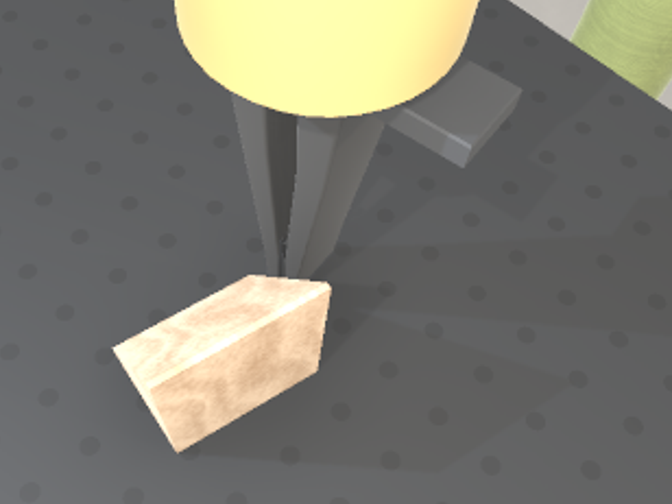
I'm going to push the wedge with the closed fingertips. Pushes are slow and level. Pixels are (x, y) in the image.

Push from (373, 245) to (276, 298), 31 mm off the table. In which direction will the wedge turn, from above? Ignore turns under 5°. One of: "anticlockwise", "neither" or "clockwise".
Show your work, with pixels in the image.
In the image, it goes mostly left.
The center of mass is at (221, 351). Projected to the push's height, it's at (218, 329).
The push's line passes through the center of mass.
Pushing left, through the center of mass, slides it with almost no turn.
Answer: neither
